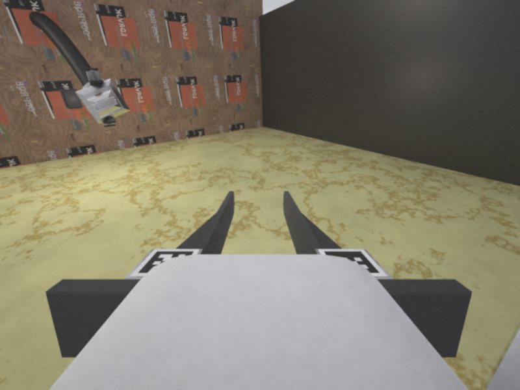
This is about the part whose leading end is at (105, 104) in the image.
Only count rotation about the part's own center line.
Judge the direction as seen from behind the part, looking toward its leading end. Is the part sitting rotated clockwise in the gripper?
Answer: Yes
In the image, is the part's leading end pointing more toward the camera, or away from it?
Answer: Toward
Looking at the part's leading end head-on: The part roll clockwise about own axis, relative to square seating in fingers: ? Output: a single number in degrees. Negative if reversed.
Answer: -18
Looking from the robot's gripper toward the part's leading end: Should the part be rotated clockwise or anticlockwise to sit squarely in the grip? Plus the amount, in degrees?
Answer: Anticlockwise, 18°
